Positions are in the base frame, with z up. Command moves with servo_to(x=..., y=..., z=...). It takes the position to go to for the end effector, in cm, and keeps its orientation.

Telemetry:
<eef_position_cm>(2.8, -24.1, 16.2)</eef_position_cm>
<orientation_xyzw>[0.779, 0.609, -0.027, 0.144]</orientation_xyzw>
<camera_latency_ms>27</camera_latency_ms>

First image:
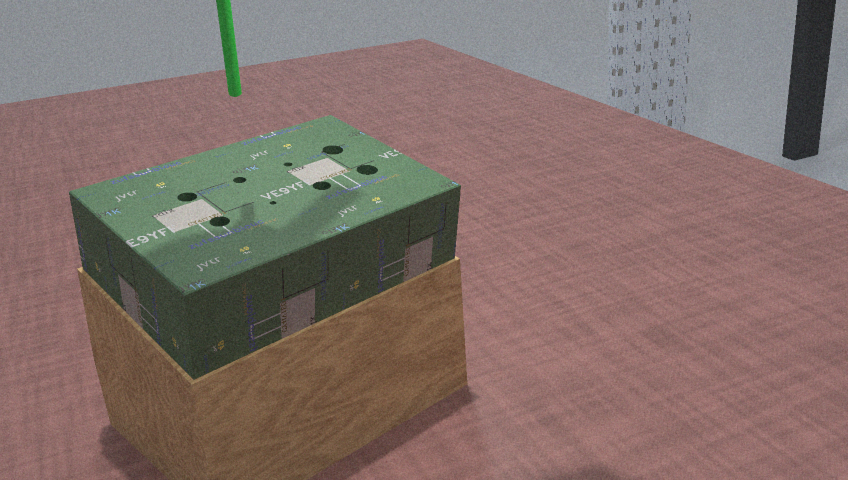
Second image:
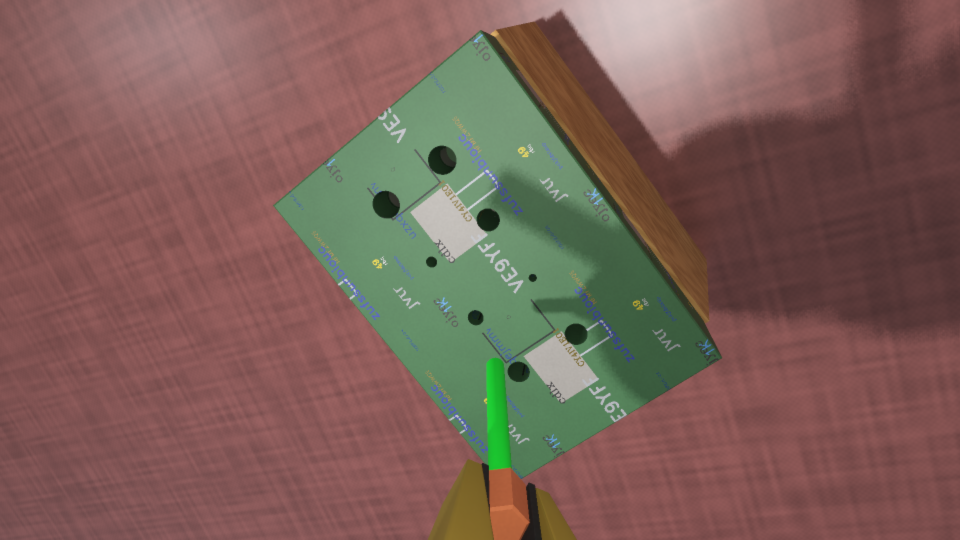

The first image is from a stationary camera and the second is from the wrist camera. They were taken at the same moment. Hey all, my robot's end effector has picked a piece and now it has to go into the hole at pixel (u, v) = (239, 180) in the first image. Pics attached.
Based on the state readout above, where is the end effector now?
(2.8, -24.1, 16.2)
